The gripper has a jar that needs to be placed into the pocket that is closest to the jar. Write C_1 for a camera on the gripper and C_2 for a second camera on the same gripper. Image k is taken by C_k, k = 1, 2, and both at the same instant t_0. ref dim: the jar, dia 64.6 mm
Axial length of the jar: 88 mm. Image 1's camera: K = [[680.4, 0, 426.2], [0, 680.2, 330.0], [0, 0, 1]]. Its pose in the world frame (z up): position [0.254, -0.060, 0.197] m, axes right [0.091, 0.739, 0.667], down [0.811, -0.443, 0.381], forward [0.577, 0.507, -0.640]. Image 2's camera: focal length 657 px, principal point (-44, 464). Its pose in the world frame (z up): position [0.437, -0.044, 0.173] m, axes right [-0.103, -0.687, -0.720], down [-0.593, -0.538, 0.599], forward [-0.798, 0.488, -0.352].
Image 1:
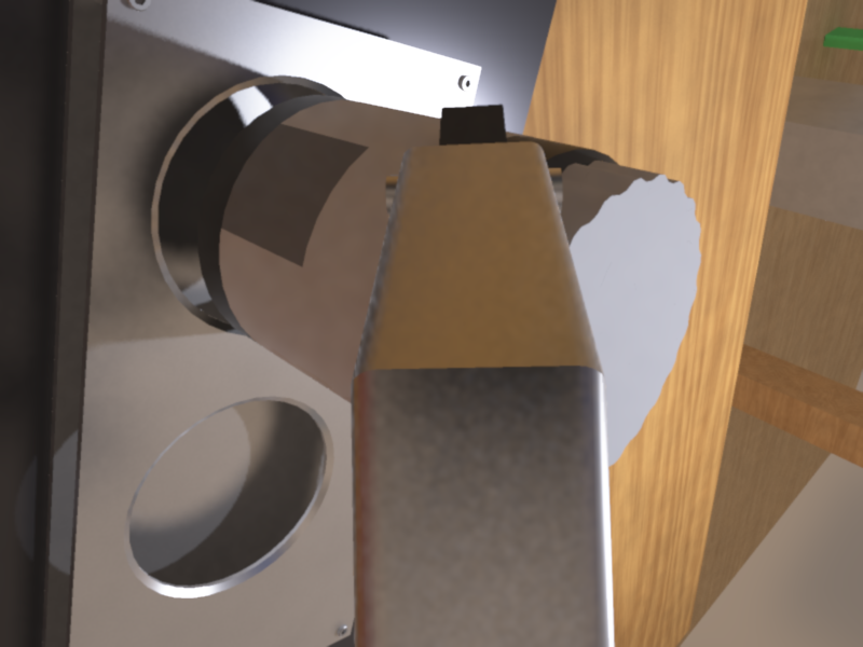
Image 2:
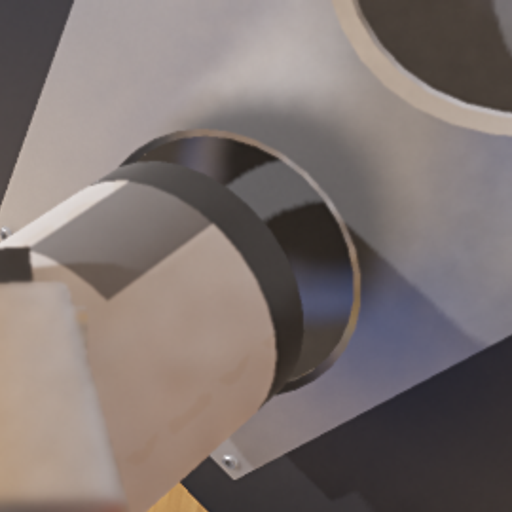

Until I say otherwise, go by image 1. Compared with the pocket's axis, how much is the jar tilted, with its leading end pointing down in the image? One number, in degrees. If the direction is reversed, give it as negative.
3
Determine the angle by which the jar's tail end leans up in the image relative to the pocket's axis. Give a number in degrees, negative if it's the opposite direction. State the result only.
3
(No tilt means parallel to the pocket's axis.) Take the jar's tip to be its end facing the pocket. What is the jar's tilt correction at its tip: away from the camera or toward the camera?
The tip needs 2° away from the camera.
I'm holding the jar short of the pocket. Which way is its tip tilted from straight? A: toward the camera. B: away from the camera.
A
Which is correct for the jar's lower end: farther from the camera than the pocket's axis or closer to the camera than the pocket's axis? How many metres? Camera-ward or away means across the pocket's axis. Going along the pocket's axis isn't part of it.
0.002 m farther
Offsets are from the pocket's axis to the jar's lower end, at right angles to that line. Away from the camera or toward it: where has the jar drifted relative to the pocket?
Away from it
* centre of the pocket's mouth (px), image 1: (283, 214)
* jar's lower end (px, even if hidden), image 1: (311, 226)
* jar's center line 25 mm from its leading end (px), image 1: (375, 252)
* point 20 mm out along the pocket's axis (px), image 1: (326, 236)
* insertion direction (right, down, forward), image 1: [-0.67, -0.38, 0.64]
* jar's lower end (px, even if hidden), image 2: (177, 294)
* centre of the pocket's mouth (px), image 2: (209, 278)
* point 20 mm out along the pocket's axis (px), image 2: (158, 320)
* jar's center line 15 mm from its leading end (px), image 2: (135, 327)
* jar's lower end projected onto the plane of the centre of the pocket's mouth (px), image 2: (203, 272)
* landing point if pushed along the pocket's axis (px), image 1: (288, 215)
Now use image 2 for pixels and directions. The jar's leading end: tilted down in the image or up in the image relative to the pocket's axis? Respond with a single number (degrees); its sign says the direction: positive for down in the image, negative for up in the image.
2
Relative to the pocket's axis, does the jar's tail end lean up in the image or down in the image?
up
